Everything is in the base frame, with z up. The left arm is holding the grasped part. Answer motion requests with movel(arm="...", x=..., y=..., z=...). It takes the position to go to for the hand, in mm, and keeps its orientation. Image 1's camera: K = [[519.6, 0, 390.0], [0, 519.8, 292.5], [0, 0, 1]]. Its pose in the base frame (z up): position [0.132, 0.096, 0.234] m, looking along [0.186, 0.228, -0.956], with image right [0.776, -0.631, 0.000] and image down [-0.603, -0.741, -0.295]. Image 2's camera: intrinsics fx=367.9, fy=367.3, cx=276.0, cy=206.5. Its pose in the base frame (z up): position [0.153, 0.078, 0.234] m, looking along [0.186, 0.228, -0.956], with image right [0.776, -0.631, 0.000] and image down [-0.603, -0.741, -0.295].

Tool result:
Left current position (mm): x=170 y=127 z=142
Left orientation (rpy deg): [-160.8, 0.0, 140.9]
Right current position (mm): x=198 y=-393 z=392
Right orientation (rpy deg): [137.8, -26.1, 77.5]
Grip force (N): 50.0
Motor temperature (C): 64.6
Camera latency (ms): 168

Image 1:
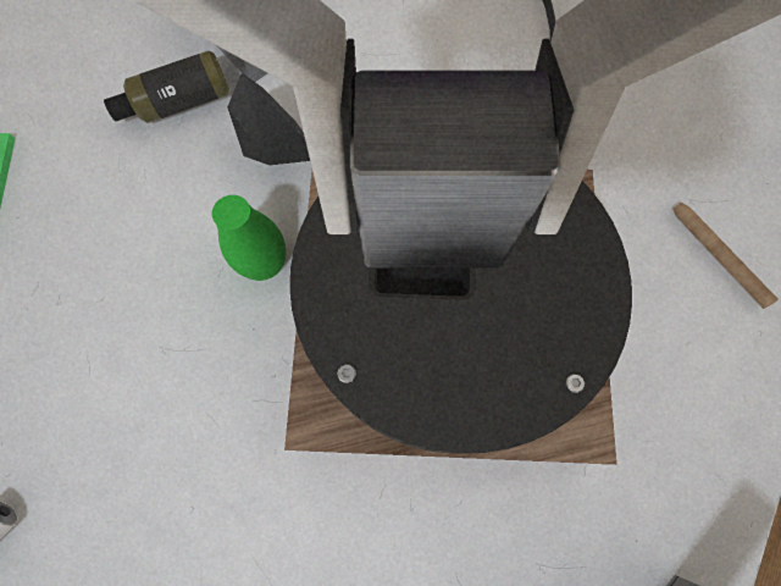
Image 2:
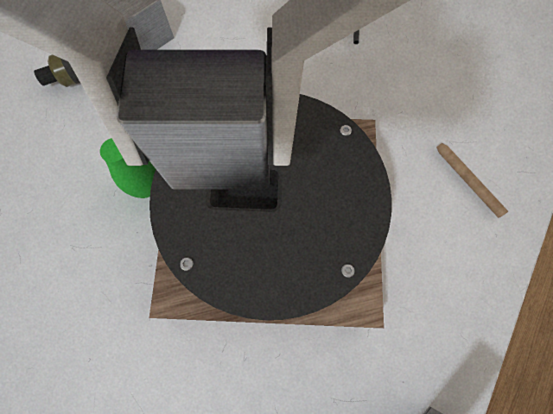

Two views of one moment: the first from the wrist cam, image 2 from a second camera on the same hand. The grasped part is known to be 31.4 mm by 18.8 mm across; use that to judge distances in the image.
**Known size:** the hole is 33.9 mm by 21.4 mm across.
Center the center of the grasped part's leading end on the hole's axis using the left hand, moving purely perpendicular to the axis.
movel(arm="left", x=181, y=138, z=142)

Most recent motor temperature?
64.6 C

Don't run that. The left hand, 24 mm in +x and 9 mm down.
movel(arm="left", x=194, y=127, z=133)
